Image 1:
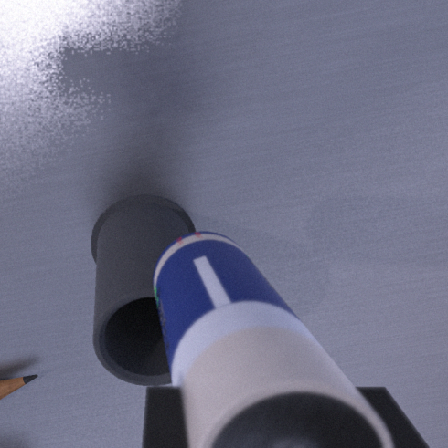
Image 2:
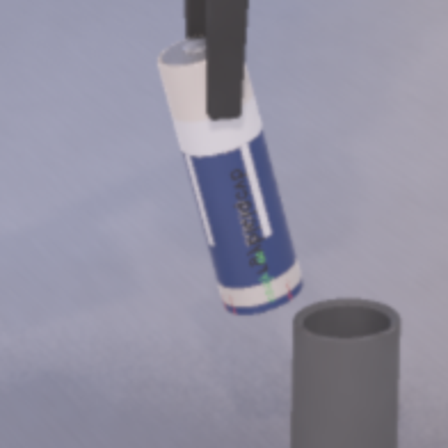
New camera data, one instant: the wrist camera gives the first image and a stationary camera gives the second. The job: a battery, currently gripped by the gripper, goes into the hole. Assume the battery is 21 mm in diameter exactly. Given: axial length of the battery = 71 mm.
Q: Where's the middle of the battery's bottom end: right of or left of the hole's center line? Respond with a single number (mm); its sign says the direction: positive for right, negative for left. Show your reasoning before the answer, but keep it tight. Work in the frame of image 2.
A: Leading end at (264, 295), hole at (347, 318)
Gap along the axis ≈ 4.7 mm
Pushed straight in, it lands at (263, 312)
Its miss has a component of 83.6 px left
Scale that way ≈ 3.9 px/mm
Offset = 83.6 / 3.9 = 21.4 mm
Final answer: -21.4

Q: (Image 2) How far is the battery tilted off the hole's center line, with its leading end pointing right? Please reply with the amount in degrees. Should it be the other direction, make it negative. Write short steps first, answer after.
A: Leading end at (264, 295)
50 mm back along its center line: (217, 120)
If it were straight, that would be at (267, 109)
The difference has a component of 50.1 px left
At about 3.97 px/mm, that's 50.1 / 3.97 = 12.6 mm
Its back end leans asin(12.6 / 50) = 15° that way, so its leading end points right
Final answer: 15

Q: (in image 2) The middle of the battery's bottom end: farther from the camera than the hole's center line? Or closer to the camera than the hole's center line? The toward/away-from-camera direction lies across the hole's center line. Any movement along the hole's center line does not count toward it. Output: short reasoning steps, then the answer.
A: Image 2: leading end at (264, 295), hole at (347, 318)
Image 1: leading end at (202, 279), hole at (152, 340)
Let g be the gap along the axis, d the offset away from image 2's camera, and s the offset to the right in image 2
s ≈ -21.4 mm
In image 2 it looks 5.9 mm out along the axis: 0.92 g + 0.38 d + 0.01 s = 5.9
In image 1 it looks 11.7 mm across the axis (right is positive): 0.94 d - 0.35 s = 11.7
Solving: g = 4.8 mm, d = 4.5 mm
Final answer: farther
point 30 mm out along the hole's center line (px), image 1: (161, 439)
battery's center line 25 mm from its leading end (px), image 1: (222, 321)
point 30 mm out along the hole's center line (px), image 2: (349, 207)
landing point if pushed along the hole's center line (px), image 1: (199, 267)
